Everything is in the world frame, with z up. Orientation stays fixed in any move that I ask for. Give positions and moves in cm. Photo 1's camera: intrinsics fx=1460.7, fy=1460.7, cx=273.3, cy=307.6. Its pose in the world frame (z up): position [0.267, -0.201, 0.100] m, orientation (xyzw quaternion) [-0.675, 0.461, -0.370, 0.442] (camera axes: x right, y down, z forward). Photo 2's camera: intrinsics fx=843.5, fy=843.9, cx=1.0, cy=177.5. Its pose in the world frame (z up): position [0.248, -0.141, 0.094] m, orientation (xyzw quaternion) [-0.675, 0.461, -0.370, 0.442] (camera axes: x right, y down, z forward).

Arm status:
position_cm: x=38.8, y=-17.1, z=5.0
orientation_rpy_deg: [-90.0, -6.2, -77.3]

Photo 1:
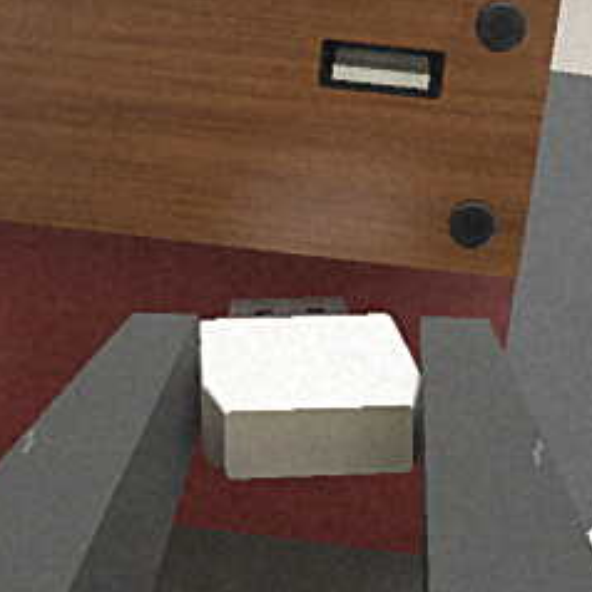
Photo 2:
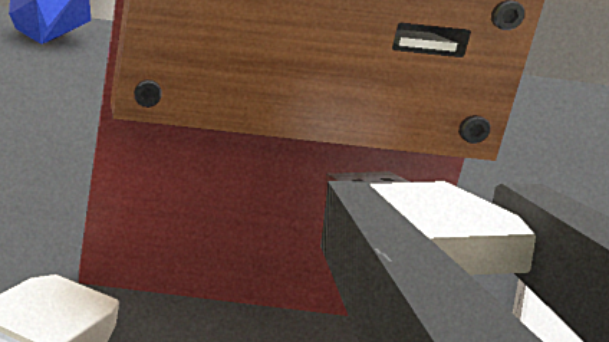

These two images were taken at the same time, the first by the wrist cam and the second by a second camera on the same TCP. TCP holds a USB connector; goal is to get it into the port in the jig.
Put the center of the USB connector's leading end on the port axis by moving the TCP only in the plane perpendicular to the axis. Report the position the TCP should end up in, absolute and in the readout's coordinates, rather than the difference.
x=39.0, y=-17.8, z=7.7
